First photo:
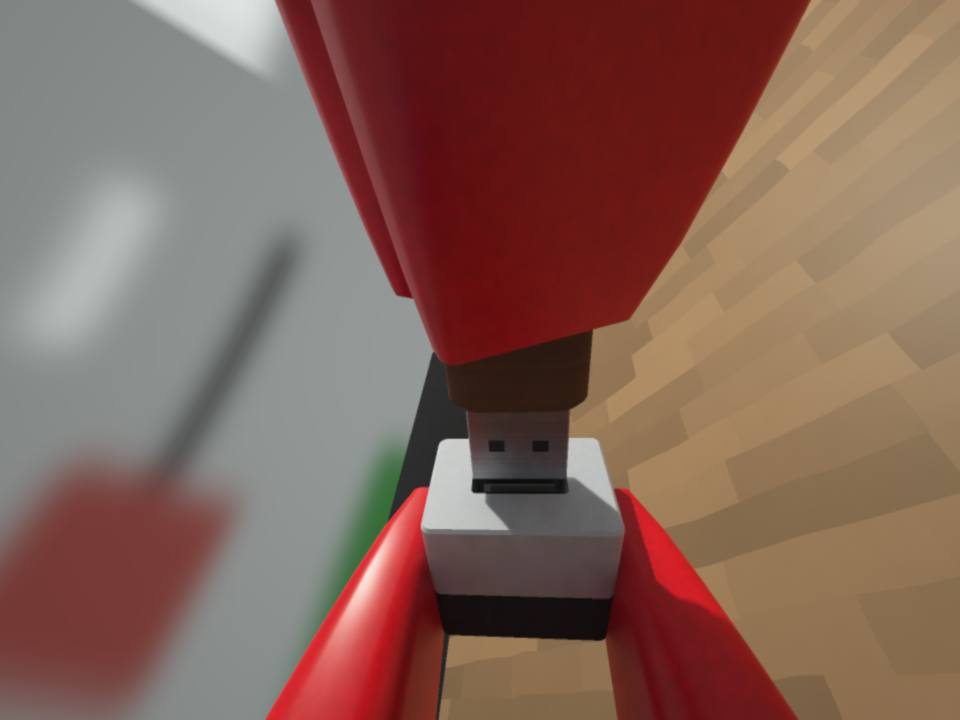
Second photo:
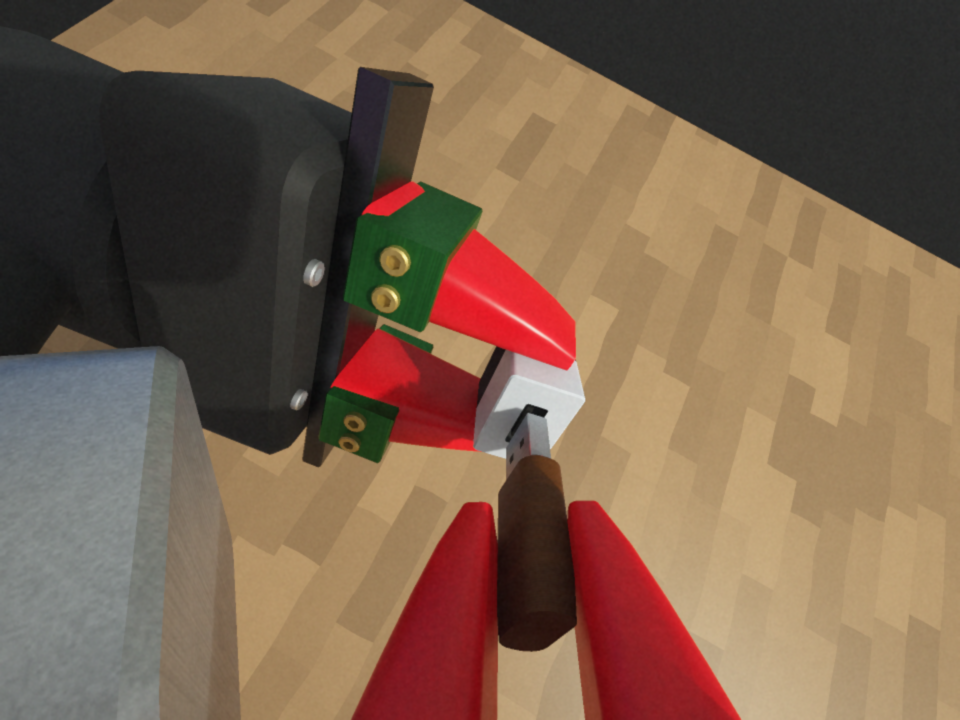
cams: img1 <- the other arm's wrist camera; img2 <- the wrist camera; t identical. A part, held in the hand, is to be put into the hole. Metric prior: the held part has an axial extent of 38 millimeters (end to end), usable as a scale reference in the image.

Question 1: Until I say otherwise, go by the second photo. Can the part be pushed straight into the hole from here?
Yes. It's lined up and straight, so slide it straight in.
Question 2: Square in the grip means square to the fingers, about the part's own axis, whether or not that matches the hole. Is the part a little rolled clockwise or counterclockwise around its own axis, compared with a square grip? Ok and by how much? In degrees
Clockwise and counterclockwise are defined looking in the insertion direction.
Clockwise, 26 degrees
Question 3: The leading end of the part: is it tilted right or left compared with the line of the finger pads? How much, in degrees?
0 degrees
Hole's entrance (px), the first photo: (519, 478)
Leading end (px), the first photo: (518, 467)
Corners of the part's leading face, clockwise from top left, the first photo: (475, 455), (562, 455), (567, 480), (472, 479)
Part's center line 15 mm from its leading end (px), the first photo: (516, 370)
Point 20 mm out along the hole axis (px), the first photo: (515, 348)
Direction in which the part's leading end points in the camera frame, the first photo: [0.07, 0.87, 0.50]
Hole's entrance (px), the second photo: (525, 426)
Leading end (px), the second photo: (525, 433)
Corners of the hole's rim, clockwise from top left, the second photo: (526, 402), (549, 410), (525, 447), (503, 441)
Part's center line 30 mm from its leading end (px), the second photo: (533, 576)
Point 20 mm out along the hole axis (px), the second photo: (529, 506)
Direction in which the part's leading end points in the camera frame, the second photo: [0.05, -0.59, 0.80]
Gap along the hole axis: 2 mm
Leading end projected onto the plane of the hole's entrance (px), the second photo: (525, 426)
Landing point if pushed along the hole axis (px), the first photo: (519, 479)
